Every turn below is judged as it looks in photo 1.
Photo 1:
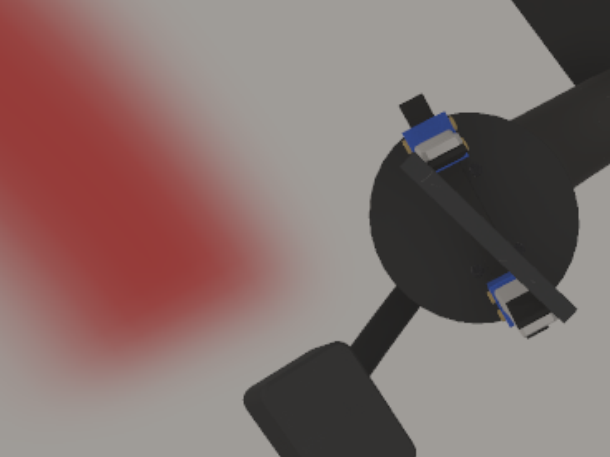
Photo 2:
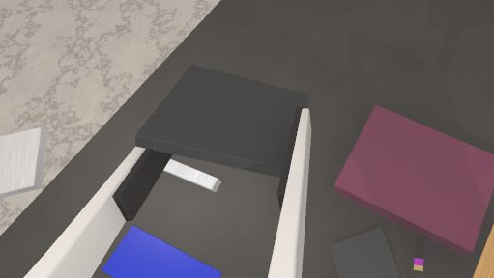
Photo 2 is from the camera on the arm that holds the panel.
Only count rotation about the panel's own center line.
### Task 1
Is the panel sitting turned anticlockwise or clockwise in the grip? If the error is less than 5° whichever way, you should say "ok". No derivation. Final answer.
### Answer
Anticlockwise
